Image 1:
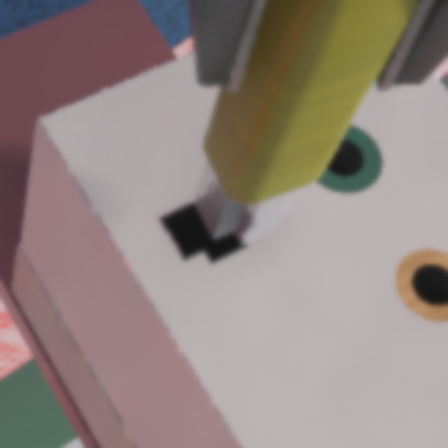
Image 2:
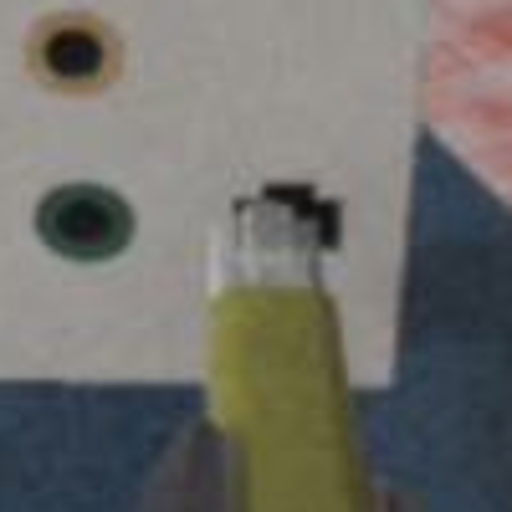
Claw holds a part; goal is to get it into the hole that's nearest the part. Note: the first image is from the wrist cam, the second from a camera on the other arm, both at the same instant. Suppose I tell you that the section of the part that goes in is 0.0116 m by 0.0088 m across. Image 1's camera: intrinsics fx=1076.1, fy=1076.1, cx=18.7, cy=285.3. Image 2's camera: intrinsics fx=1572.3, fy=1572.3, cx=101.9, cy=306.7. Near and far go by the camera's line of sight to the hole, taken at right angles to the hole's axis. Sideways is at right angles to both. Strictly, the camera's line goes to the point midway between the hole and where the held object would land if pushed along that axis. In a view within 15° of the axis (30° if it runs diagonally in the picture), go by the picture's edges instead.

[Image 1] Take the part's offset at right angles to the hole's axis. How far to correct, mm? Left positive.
3.2 mm
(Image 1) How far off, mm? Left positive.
-3.2 mm
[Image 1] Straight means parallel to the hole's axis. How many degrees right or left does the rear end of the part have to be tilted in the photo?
2° right.
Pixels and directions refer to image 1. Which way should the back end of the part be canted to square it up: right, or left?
It should be canted right.
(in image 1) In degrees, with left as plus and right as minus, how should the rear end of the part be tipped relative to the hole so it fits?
-2°
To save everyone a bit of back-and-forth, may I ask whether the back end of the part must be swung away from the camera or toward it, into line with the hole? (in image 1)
Away
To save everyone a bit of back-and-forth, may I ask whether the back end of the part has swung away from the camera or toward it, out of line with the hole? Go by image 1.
Toward
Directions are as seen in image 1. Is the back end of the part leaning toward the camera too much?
Yes
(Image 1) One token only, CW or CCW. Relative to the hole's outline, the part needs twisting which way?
CCW
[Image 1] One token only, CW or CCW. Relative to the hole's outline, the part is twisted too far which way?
CW
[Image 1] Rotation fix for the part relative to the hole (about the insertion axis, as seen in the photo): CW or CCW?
CCW
